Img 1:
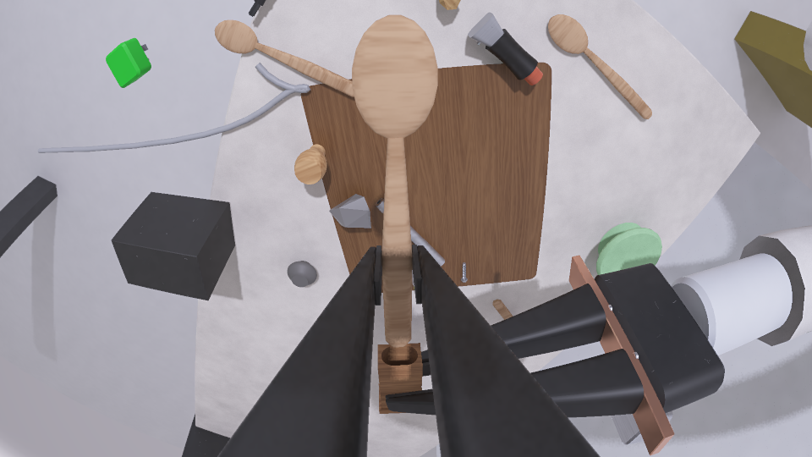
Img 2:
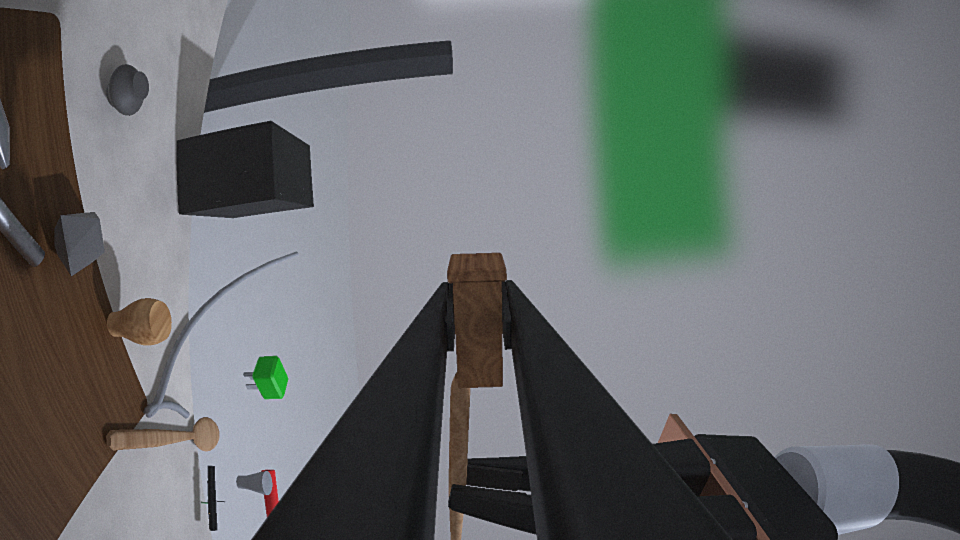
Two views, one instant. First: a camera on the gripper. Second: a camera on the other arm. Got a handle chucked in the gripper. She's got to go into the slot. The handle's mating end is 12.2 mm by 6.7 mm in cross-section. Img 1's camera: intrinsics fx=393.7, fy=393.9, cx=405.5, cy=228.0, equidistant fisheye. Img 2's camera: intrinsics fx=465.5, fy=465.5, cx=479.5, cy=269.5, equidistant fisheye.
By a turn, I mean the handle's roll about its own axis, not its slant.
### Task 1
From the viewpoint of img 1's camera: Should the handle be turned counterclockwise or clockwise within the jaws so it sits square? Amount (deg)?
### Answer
Clockwise, 4 deg
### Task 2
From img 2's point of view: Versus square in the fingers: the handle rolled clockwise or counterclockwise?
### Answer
Clockwise
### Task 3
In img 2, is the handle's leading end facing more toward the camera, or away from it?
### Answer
Toward
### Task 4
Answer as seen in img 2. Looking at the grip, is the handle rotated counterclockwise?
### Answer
No
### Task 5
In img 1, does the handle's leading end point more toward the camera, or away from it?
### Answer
Away
